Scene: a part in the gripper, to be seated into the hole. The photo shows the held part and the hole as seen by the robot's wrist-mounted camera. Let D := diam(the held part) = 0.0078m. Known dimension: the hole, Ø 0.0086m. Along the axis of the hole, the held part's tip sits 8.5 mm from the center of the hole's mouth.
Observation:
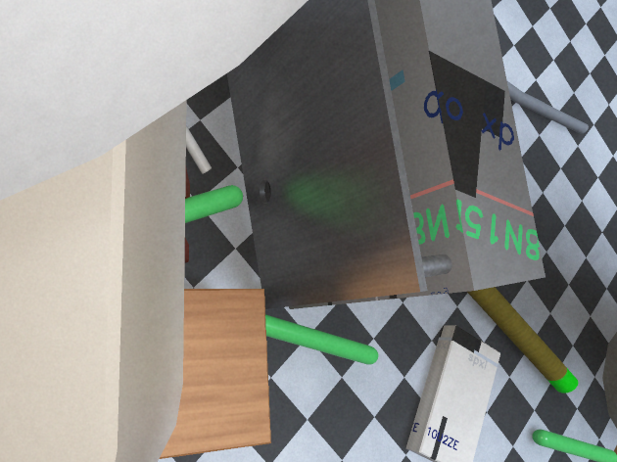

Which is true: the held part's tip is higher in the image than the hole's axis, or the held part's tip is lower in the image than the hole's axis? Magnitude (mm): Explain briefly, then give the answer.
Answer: Tip at [241, 193], hole at [265, 191]
Gap along the axis ≈ 8.5 mm
Pushed straight in, it lands at [262, 192]
Its miss has a component of 0.9 px down in the image
Scale that way ≈ 2.87 px/mm
Offset = 0.9 / 2.87 = 0.3 mm
Final answer: 0.3 mm lower

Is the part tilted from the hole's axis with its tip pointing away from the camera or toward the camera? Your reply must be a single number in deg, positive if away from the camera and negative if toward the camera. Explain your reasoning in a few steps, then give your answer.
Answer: If it were straight, the part would be seen about 65° from end-on
It's seen about 62° from end-on
Its back end leans 65 - 62 = 3° toward the camera, so its tip points away from the camera
Final answer: +3

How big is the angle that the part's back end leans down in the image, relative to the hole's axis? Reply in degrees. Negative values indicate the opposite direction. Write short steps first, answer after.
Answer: Tip at [241, 193]
20 mm back along its center line: [190, 209]
If it were straight, that would be at [186, 196]
The difference has a component of 12.5 px down in the image
At about 3.05 px/mm, that's 12.5 / 3.05 = 4.1 mm
Its back end leans asin(4.1 / 20) = 12° that way, so its tip points up in the image
Final answer: +12

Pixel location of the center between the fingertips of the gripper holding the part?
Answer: [162, 221]

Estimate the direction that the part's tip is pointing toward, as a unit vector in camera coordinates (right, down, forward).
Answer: [0.85, -0.33, 0.40]

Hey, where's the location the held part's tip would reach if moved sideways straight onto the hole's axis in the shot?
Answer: [243, 192]
